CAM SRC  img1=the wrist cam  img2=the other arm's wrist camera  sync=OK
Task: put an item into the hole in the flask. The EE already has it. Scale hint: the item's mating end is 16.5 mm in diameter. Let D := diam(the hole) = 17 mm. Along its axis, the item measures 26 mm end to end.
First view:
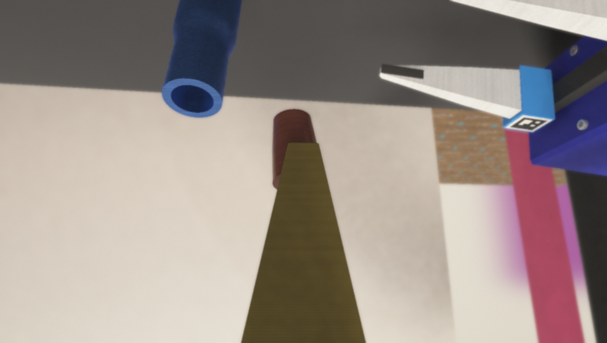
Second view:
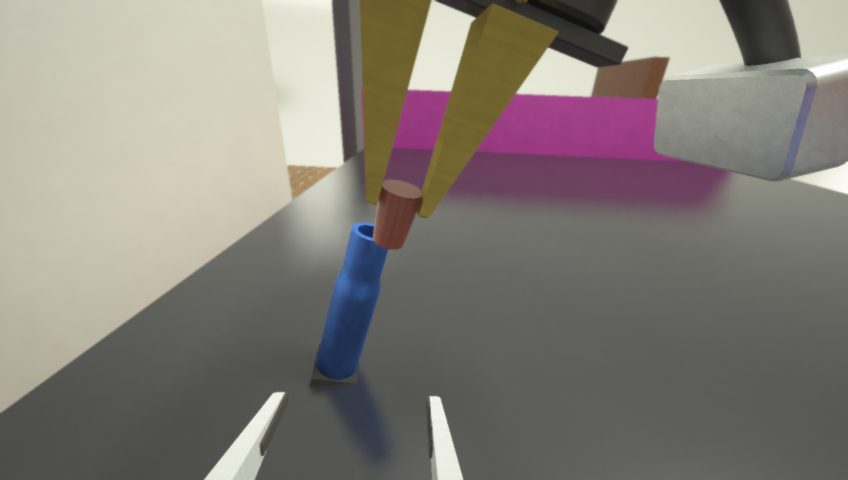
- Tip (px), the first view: [292, 120]
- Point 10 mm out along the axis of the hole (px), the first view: [188, 118]
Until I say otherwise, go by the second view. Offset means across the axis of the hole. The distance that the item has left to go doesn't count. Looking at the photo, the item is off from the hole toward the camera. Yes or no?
Yes
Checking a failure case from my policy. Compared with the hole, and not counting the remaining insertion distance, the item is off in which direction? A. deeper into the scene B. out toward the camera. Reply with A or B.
B
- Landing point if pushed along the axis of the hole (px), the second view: [379, 269]
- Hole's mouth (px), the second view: [372, 231]
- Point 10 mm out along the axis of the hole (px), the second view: [376, 216]
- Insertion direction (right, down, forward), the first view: [0.00, -0.87, 0.50]
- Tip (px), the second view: [388, 240]
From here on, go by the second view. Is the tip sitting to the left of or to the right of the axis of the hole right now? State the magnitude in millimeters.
Right, 9.0 mm
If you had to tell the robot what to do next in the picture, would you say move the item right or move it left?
I'd say move it left.
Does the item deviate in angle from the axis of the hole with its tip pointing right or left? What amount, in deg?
Right, 1°
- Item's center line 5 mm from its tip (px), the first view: [293, 131]
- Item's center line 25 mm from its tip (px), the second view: [402, 189]
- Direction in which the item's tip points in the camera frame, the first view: [-0.09, -0.88, 0.47]
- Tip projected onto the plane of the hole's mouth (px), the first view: [292, 89]
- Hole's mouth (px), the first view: [192, 99]
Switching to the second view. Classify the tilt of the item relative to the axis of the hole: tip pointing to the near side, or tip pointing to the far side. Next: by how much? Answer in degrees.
Far side, 6°
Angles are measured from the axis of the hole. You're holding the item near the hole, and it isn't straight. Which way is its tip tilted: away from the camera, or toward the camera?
away
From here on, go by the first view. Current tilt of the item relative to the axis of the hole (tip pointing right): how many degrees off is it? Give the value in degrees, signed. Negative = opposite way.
-6
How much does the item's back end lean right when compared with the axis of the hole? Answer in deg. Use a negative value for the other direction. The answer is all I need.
6
